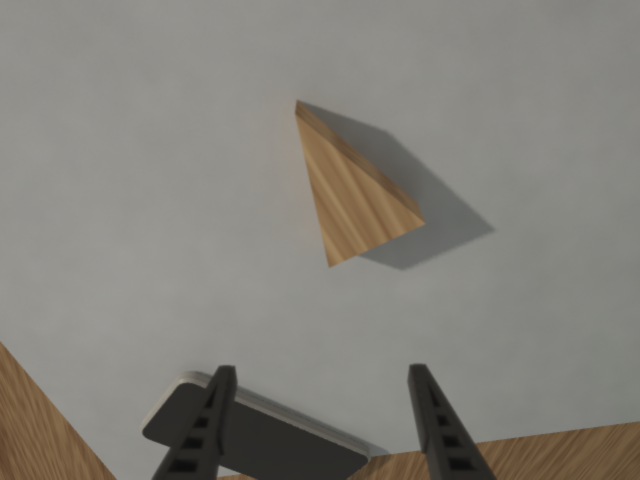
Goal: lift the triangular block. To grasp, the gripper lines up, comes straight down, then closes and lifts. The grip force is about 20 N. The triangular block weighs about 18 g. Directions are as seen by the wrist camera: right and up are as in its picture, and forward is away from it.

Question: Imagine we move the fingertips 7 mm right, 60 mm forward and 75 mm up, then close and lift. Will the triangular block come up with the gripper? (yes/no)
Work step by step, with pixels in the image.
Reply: Open fingertips: [279, 148] and [395, 147]
Their height above the table: 7 mm
Way in: clear.
The fingers overlap it by 11 mm from their tips.
Width at the pads: 20 mm
Once gripped, the pads press on it about 20° from head-on.
Weight: about 18 g
Center of mass: [350, 197], 23 mm horizontally from the middle of where it's gripped
The pads can hold that.
Answer: yes

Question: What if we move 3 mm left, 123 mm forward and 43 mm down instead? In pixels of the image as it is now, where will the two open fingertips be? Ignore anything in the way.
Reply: [272, 386] and [360, 385]

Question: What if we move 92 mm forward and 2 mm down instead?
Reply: [271, 322] and [371, 322]
